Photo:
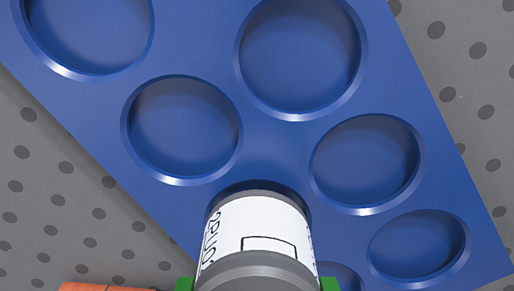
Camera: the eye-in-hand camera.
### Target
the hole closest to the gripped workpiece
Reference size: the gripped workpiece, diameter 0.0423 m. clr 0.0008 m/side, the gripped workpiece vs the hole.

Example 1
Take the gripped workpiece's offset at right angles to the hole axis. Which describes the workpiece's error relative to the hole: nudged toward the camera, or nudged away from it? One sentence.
It's nudged toward the camera.

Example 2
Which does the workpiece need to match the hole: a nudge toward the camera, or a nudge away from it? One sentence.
It needs a nudge away from the camera.

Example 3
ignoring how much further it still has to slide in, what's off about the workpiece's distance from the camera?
it's too close
